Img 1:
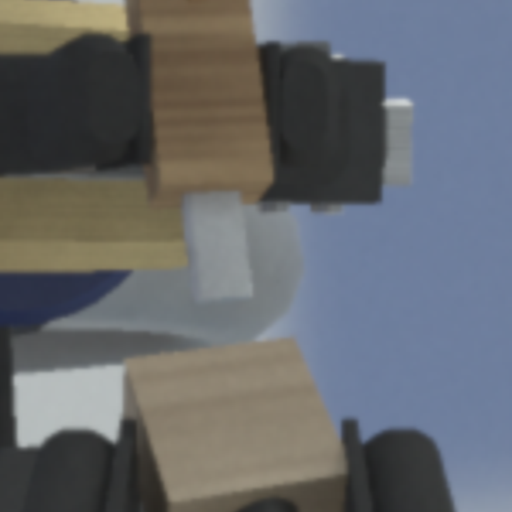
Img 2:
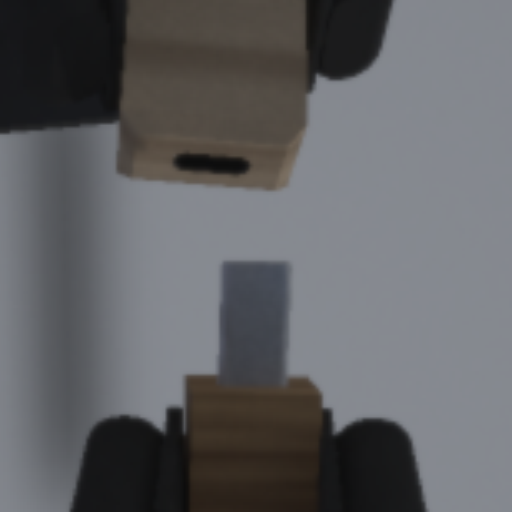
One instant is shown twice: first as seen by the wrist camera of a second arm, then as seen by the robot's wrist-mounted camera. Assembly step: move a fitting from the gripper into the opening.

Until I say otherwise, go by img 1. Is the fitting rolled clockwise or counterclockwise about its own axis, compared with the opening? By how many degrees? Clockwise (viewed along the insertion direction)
0°
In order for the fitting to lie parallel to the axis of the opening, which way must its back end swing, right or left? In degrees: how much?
14° left
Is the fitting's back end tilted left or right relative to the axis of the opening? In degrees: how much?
14° right
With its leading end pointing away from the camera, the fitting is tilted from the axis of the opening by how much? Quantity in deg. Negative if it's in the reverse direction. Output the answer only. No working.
+32
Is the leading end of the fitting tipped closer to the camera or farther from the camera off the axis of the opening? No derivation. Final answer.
Farther
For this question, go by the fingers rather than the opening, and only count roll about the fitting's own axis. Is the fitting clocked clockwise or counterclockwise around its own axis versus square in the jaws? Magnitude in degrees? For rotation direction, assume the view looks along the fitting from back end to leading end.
7° clockwise
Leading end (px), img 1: [223, 299]
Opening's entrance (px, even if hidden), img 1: [206, 373]
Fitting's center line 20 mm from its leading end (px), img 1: [200, 114]
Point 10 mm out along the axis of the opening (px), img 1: [180, 305]
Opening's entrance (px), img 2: [211, 164]
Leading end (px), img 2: [256, 262]
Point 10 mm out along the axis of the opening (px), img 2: [209, 260]
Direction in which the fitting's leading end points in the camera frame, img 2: [0.03, -0.98, -0.20]
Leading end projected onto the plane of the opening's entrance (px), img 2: [257, 171]
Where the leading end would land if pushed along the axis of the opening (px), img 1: [249, 364]
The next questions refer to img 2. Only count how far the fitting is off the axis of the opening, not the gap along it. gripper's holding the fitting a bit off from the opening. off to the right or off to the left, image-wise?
to the right
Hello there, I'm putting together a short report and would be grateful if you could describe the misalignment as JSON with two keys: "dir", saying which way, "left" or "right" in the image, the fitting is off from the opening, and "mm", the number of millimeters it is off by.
{"dir": "right", "mm": 4.3}
